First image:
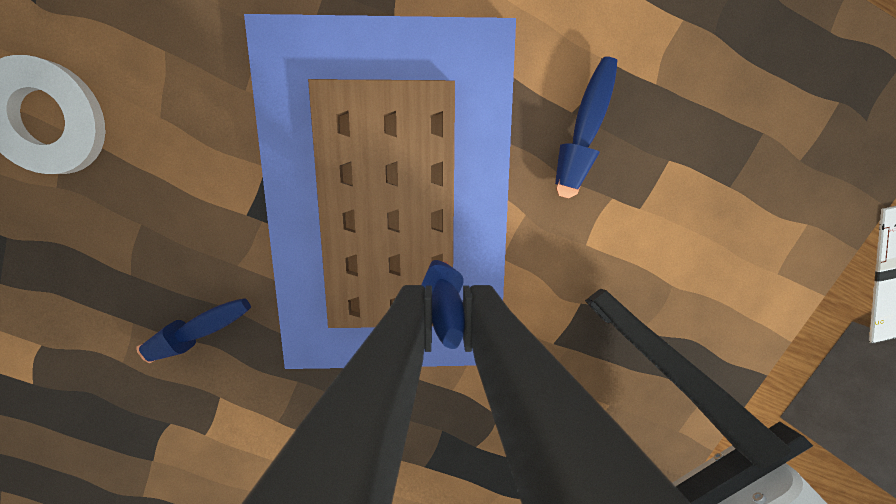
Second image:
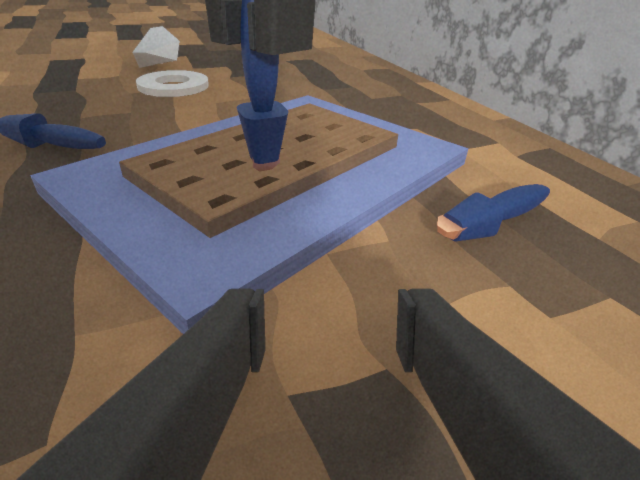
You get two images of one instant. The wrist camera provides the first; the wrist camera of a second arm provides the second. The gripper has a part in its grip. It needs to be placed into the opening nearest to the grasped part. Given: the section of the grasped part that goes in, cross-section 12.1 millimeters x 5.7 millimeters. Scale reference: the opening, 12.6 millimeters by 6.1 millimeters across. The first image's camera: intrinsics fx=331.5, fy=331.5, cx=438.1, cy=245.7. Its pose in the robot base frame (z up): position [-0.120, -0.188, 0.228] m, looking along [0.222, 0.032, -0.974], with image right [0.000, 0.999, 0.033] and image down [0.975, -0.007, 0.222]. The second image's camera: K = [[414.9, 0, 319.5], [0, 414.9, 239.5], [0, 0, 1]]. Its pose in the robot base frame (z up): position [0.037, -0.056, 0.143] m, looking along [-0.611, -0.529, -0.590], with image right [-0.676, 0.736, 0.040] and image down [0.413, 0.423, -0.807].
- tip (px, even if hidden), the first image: (437, 267)
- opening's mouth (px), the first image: (437, 264)
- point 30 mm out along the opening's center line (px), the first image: (438, 283)
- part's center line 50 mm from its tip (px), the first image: (446, 309)
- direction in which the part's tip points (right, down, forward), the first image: [-0.07, -0.25, 0.97]
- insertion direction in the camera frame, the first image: [-0.03, -0.22, 0.97]
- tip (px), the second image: (264, 169)
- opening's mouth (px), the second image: (265, 181)
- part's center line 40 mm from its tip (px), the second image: (261, 74)
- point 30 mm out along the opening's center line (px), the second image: (262, 114)
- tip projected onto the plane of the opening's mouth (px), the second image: (265, 181)
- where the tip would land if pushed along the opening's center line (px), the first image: (437, 264)
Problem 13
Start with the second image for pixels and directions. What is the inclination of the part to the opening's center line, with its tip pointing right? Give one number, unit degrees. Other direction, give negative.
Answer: 0
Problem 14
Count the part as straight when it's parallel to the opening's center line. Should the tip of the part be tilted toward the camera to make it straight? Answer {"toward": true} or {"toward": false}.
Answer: {"toward": true}
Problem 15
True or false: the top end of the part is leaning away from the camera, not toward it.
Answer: False
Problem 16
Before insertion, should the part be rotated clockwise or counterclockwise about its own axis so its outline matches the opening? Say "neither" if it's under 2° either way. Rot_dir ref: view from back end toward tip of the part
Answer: counterclockwise
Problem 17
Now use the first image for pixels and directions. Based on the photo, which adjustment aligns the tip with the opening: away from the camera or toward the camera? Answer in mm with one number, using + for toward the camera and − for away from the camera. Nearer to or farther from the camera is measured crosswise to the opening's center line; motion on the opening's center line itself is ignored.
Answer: 0.0
